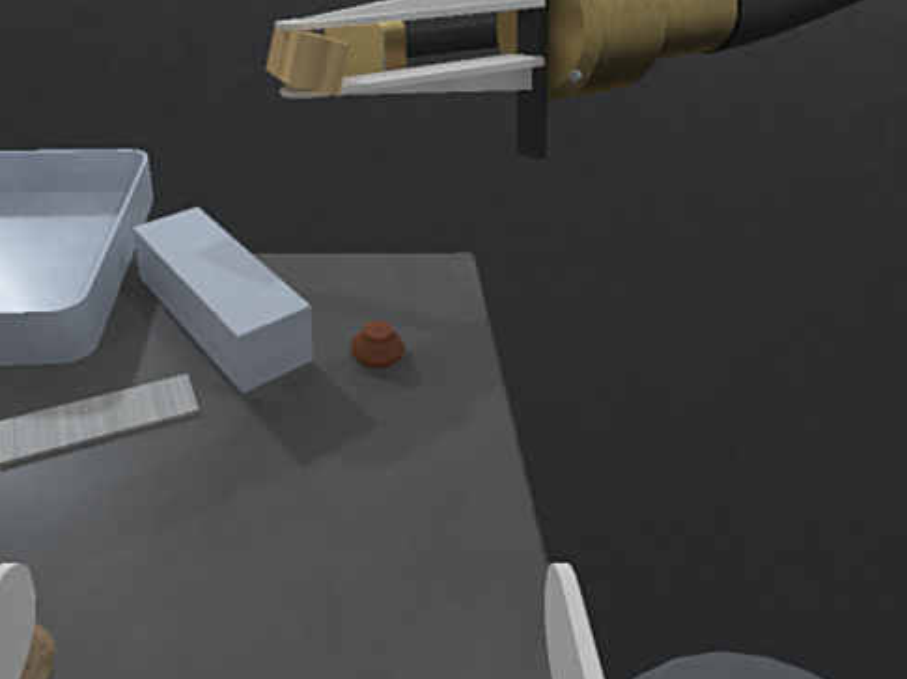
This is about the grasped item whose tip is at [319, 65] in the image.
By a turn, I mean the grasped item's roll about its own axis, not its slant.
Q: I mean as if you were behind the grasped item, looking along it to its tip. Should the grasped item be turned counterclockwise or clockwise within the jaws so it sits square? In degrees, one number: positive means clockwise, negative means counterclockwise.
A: 17

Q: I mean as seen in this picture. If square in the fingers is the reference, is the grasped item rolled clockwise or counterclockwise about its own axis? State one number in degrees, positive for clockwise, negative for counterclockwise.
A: 17

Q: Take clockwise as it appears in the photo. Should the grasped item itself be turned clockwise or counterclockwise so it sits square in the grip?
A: counterclockwise

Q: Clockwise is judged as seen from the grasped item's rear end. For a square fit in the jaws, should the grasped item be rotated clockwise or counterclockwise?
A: clockwise
